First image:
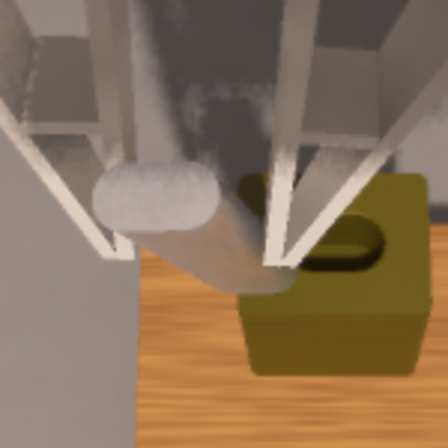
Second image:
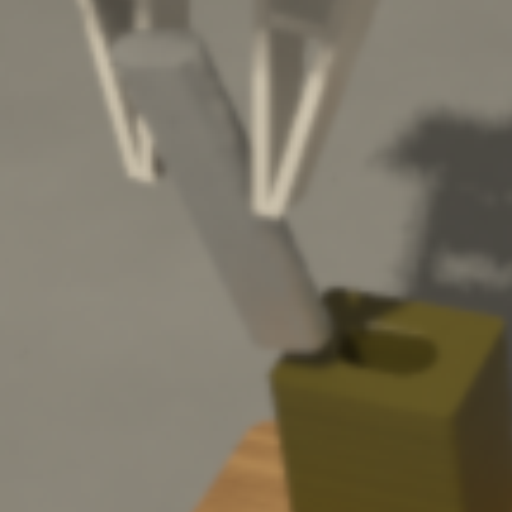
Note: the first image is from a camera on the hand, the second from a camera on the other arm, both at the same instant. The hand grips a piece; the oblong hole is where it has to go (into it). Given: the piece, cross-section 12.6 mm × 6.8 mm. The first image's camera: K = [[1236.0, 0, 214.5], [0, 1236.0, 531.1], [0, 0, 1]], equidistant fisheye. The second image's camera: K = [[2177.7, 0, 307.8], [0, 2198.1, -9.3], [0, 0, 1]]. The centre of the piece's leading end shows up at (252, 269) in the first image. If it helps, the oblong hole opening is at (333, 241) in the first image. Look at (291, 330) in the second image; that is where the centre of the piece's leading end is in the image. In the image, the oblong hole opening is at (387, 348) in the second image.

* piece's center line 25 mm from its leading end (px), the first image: (214, 240)
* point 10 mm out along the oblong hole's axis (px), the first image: (334, 214)
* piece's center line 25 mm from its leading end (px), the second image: (229, 201)
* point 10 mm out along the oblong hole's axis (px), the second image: (379, 289)
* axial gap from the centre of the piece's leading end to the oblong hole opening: 5.1 mm
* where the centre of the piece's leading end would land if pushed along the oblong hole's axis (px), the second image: (295, 360)
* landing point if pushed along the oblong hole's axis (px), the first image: (254, 281)
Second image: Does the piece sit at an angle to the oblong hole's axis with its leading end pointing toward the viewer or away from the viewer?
away
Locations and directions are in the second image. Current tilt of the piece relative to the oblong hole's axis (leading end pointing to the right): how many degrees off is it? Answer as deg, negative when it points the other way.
12
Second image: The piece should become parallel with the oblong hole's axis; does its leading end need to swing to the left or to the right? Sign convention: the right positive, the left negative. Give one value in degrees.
-12
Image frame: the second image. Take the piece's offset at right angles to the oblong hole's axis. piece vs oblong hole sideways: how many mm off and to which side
12.6 mm, left
